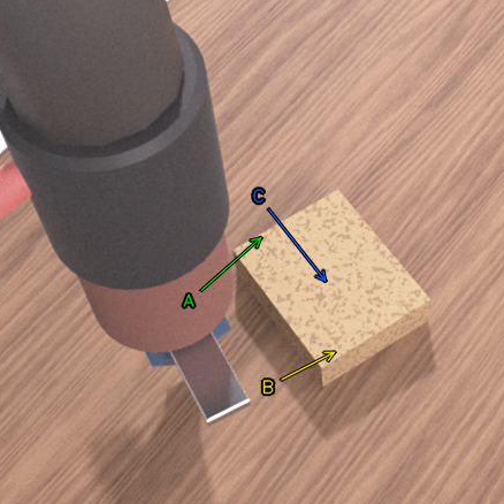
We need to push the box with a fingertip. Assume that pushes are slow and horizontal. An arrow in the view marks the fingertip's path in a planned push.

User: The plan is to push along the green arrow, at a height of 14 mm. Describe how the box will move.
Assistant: It slides, and turns clockwise by about 20° (seen from above).
